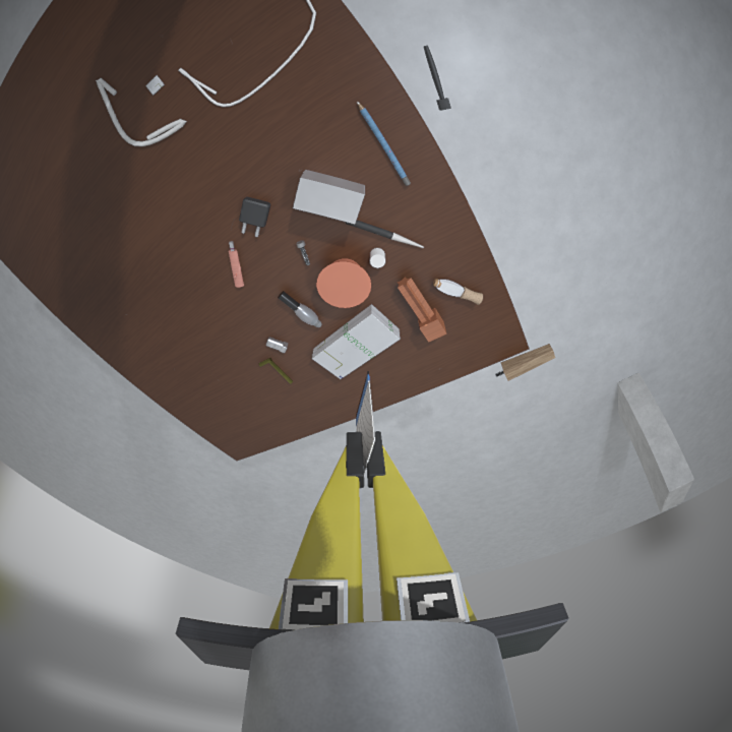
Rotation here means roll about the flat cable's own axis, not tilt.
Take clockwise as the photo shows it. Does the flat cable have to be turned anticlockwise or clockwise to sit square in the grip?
anticlockwise
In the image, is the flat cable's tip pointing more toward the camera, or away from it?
away
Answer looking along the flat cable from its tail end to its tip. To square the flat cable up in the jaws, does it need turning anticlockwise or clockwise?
anticlockwise
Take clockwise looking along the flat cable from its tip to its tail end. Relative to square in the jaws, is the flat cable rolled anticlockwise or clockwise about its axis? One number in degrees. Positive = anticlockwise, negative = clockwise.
13.3
